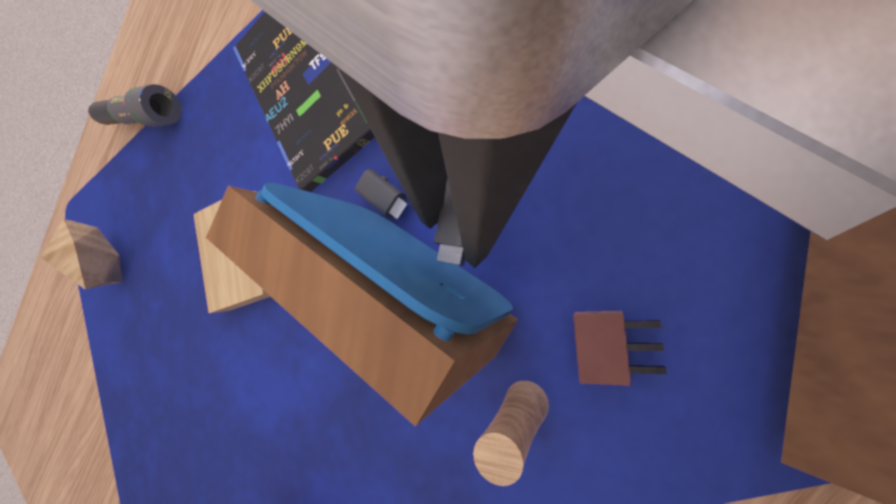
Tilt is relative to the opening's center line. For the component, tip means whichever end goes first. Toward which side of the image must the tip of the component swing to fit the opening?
Left
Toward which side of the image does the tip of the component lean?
Right
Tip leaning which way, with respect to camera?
Toward the camera.
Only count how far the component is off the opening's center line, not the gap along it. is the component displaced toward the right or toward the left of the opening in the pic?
toward the left
